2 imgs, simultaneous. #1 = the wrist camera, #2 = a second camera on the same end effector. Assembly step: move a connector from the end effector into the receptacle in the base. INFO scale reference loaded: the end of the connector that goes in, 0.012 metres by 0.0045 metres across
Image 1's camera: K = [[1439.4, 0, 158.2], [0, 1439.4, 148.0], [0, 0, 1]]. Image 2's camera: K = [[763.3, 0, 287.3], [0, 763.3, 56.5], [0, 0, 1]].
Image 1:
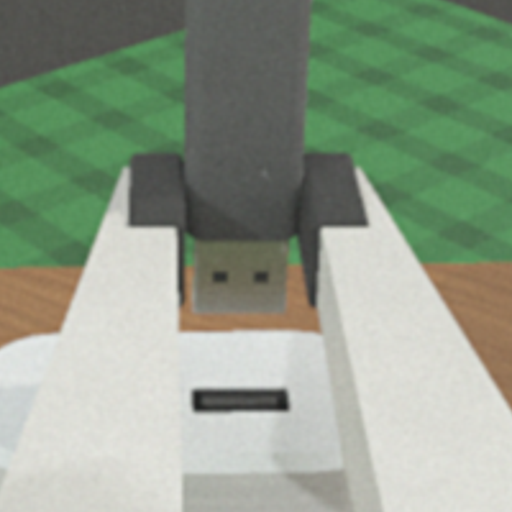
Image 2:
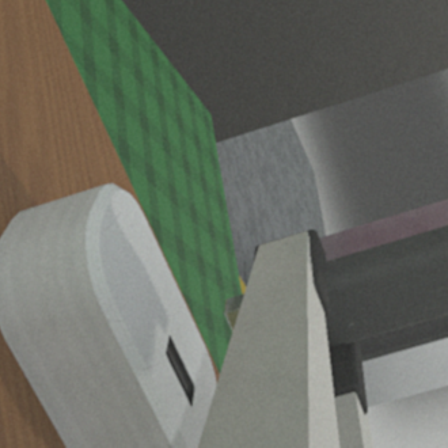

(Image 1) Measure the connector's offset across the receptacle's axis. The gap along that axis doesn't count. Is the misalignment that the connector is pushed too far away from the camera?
Yes
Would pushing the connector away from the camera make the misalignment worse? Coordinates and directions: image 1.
Yes
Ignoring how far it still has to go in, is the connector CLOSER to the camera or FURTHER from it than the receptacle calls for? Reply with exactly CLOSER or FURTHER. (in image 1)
FURTHER
